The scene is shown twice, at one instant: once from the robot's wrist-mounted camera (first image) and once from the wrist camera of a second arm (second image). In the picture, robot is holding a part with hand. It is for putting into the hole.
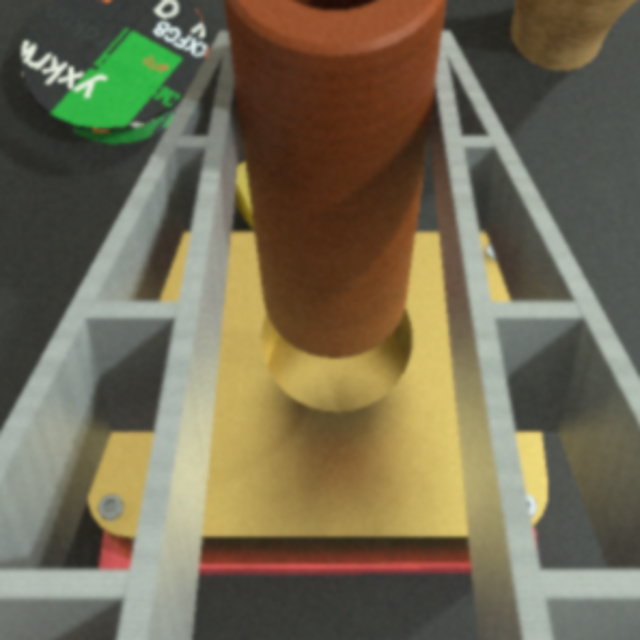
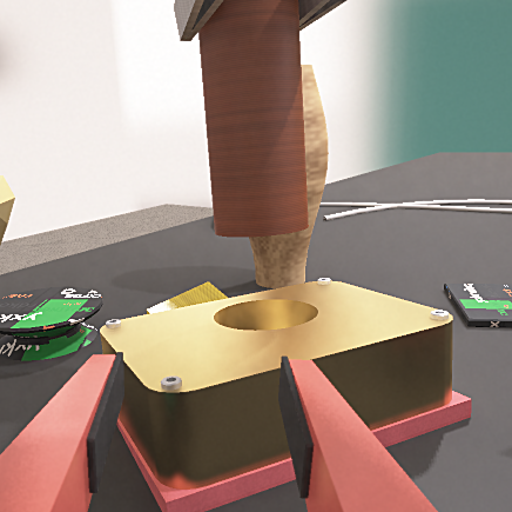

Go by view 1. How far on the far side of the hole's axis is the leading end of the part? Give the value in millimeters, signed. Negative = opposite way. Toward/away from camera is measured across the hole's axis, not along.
-1.8
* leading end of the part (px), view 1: x=335, y=288
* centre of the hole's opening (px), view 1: x=337, y=335
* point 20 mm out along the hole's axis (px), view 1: x=337, y=297
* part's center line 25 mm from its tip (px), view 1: x=335, y=229
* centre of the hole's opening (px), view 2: x=265, y=313
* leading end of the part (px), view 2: x=261, y=229
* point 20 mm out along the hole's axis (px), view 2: x=261, y=254
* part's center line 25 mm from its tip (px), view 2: x=256, y=148
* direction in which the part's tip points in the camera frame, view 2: [0.09, 0.97, 0.22]
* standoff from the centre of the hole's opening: 28.2 mm
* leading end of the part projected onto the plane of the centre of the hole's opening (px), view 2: x=266, y=315
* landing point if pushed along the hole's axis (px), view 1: x=335, y=343
